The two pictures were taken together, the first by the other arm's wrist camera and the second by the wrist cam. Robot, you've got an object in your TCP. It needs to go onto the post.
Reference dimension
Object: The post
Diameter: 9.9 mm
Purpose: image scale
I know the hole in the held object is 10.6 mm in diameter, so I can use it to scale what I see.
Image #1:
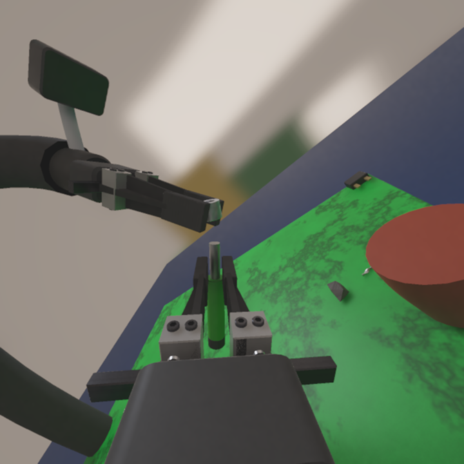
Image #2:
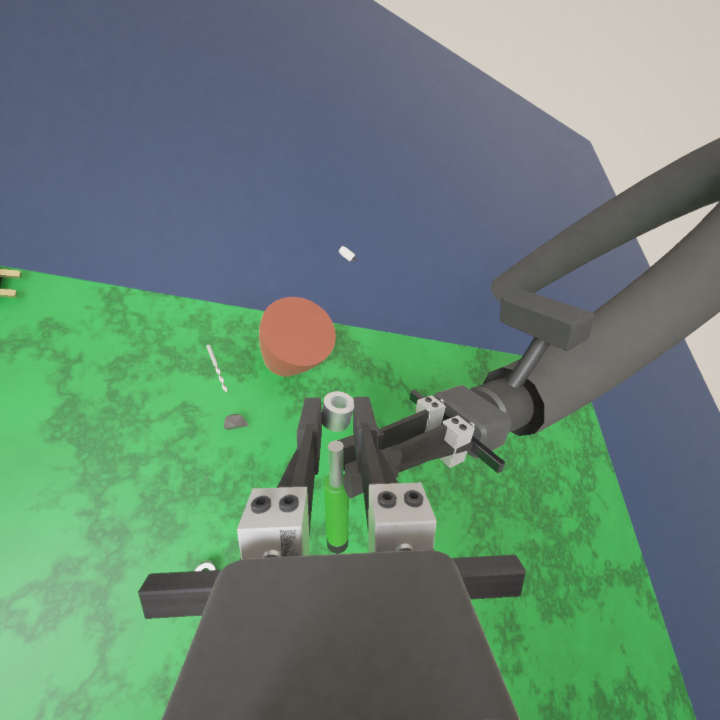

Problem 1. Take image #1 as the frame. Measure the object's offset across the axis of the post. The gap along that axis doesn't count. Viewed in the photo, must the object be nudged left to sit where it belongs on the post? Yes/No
No
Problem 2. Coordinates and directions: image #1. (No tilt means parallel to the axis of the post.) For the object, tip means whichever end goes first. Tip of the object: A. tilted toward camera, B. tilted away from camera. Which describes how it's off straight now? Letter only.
B
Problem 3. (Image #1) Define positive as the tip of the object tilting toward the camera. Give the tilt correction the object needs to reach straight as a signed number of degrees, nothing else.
6
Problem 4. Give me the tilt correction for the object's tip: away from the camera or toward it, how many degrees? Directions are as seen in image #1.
Toward the camera, 6°
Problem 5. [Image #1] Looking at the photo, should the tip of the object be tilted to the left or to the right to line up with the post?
To the left.
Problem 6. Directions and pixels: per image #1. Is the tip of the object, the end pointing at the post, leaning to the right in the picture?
Yes
